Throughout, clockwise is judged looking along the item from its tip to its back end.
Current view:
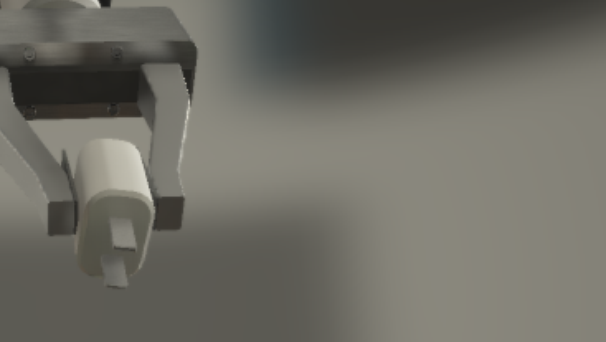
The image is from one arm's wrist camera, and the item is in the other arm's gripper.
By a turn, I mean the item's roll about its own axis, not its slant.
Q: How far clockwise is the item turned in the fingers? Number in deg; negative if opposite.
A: 7
